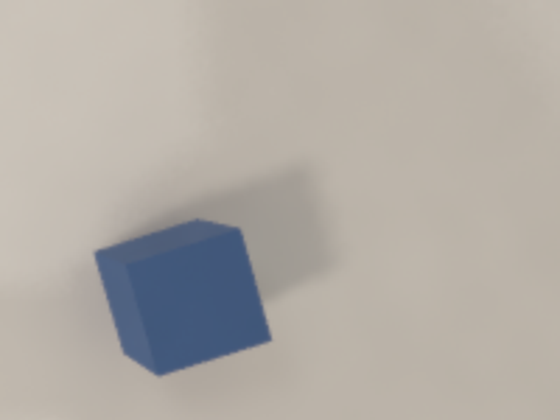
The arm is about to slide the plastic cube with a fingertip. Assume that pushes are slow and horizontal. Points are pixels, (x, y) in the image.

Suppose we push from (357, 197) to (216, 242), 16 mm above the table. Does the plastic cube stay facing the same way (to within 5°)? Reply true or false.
false
